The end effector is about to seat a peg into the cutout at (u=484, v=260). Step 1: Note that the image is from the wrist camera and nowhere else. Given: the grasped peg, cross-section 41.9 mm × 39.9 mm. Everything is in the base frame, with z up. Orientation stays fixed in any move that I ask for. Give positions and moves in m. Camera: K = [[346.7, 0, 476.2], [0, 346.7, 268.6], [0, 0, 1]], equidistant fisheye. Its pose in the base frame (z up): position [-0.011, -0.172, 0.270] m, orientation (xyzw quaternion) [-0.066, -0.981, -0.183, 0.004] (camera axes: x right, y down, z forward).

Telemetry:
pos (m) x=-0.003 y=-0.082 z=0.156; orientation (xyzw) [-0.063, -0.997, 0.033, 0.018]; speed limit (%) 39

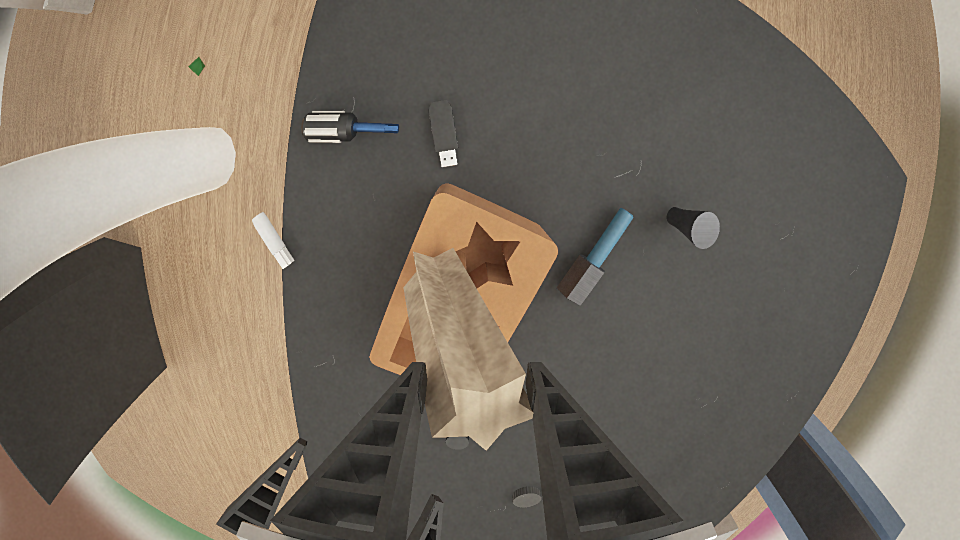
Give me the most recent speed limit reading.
39%

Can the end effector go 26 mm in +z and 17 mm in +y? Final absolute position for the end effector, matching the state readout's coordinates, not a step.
x=-0.003 y=-0.065 z=0.182
